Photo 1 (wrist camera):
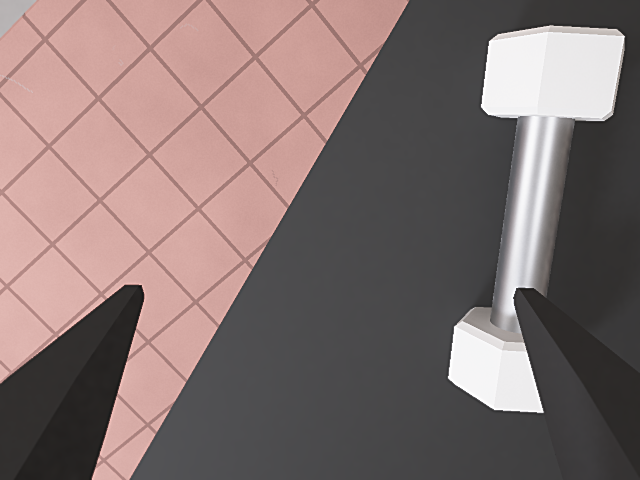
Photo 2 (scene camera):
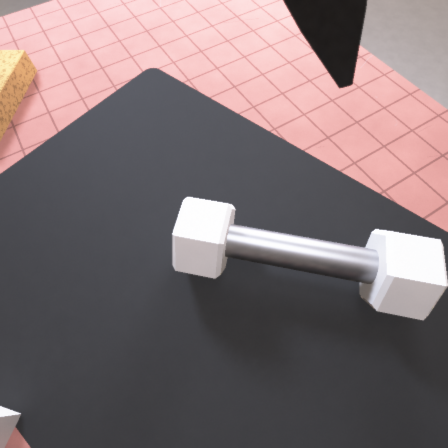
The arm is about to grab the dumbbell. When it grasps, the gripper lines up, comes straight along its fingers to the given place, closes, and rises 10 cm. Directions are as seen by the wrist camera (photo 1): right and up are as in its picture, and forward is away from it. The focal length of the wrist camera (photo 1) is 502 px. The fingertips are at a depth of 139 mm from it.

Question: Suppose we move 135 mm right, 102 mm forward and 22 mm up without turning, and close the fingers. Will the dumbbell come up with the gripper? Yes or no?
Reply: Yes

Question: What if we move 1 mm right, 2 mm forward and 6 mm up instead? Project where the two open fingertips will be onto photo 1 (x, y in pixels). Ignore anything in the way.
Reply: (147, 269) and (514, 271)

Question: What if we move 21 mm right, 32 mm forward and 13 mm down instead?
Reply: (235, 318) and (538, 320)

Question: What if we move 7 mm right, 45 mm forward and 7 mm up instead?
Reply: (203, 259) and (484, 261)

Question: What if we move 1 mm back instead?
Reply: (141, 290) and (516, 293)

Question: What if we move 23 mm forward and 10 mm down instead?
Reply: (168, 312) and (486, 315)

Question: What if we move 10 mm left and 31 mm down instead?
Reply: (106, 400) and (477, 404)

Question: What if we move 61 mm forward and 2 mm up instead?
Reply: (196, 268) and (455, 270)
